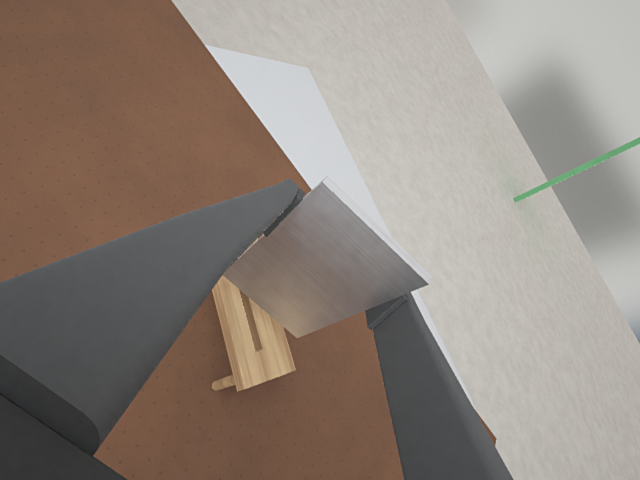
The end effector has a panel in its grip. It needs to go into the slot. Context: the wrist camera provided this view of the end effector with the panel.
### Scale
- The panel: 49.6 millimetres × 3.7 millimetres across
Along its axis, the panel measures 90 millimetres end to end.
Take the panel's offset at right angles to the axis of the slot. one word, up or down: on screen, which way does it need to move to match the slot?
up

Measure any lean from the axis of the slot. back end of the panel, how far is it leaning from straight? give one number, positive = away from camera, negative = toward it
-8°

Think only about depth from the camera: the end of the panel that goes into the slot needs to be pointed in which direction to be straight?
Toward the camera

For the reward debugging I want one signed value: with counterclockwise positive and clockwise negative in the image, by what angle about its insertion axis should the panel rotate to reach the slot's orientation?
-38°

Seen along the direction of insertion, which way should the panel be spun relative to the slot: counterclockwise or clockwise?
It should be spun clockwise.

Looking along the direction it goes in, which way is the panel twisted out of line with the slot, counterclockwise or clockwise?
It's twisted 38° counterclockwise out of line.
